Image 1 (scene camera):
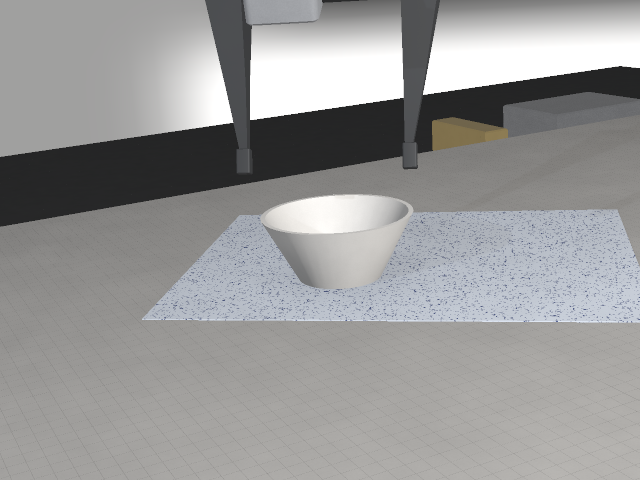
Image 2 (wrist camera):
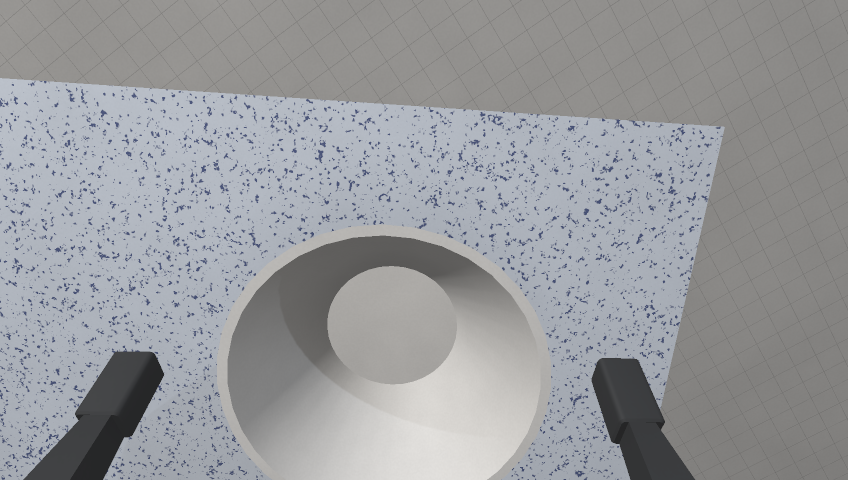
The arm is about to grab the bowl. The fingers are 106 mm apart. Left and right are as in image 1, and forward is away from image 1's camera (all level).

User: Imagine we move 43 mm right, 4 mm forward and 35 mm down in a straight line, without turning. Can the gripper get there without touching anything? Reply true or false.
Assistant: true
